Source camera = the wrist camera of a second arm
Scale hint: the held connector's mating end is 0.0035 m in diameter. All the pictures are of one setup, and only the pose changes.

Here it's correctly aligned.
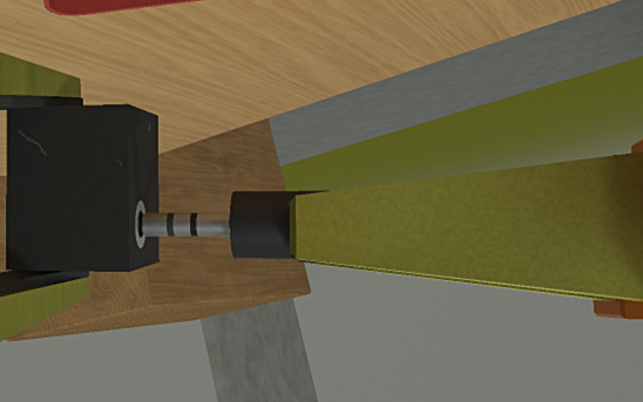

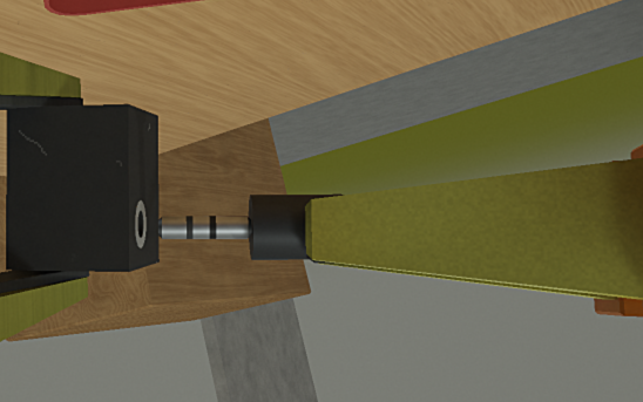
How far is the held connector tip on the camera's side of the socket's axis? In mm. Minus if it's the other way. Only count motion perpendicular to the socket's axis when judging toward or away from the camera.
-3
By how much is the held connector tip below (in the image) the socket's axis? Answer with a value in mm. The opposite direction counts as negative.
1
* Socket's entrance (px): (140, 224)
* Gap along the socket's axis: 2 mm

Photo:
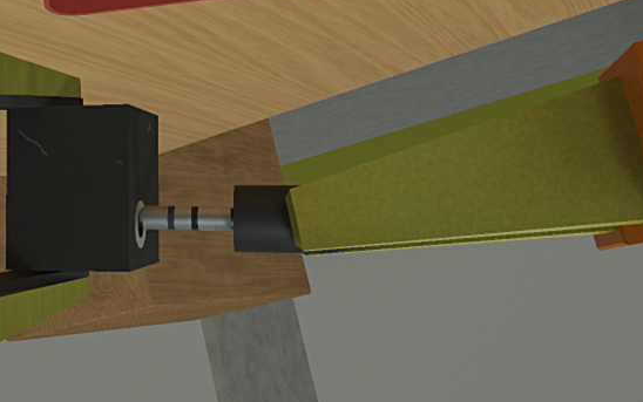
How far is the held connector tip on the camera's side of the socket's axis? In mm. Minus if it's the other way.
1
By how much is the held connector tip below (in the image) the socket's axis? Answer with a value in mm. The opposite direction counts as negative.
-1
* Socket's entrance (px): (140, 224)
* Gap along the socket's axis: 0 mm

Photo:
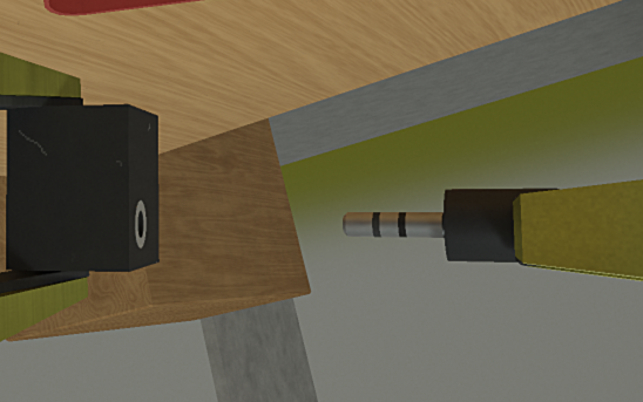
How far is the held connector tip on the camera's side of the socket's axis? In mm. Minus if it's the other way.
0
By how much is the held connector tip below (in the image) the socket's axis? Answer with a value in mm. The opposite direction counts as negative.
0
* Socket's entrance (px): (140, 224)
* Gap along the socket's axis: 30 mm

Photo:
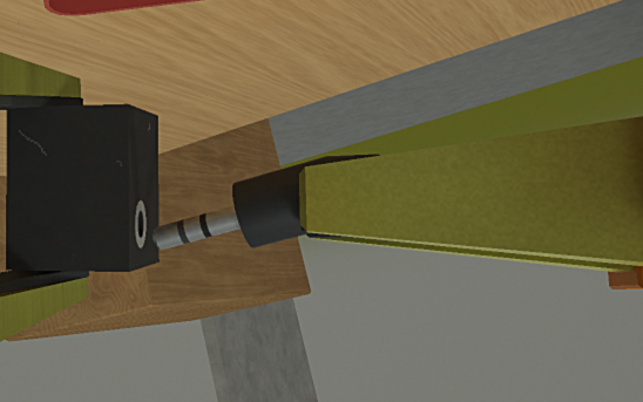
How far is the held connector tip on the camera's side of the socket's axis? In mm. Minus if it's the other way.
0
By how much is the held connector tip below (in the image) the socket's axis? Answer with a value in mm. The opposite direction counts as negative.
2
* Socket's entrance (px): (140, 224)
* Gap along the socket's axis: 2 mm

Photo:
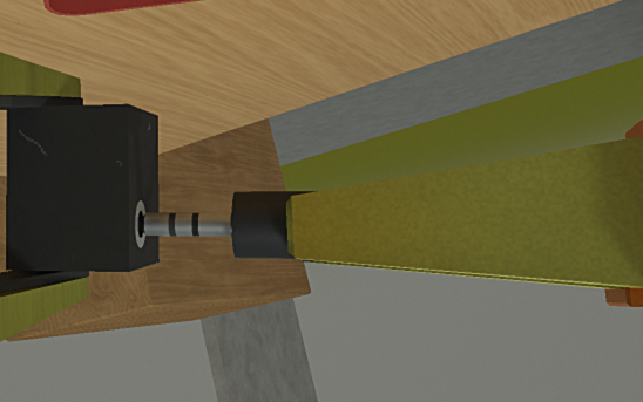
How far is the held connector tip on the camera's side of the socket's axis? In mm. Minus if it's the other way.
-1
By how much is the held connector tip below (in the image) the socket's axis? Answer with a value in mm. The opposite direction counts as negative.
0
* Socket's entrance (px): (140, 224)
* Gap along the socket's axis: 0 mm
